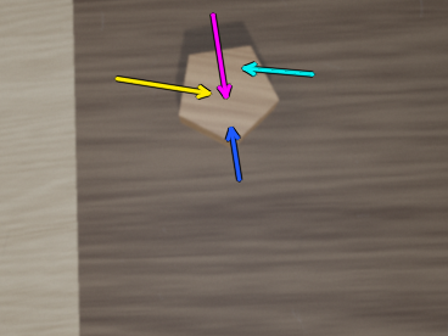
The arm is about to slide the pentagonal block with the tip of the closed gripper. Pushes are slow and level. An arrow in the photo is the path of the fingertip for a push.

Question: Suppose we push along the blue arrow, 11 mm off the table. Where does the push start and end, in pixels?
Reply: From [239, 179] to [231, 128]

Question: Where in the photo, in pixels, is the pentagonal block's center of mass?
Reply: [225, 96]

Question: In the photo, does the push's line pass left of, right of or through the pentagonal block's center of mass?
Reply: Through it

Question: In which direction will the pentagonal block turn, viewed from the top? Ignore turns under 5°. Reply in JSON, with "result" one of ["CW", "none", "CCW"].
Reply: {"result": "none"}
